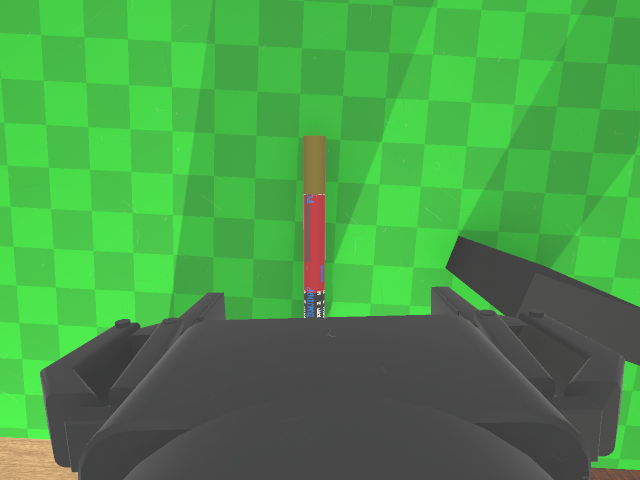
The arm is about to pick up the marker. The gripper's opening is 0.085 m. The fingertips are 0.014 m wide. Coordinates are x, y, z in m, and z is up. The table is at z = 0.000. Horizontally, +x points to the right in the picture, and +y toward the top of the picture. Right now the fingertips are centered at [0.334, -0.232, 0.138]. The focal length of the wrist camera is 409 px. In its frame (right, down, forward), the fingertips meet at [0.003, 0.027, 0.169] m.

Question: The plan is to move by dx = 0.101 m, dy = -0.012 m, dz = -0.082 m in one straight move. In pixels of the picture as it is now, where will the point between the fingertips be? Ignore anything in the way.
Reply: [491, 281]

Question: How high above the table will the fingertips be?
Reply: 0.056 m

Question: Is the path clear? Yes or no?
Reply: No
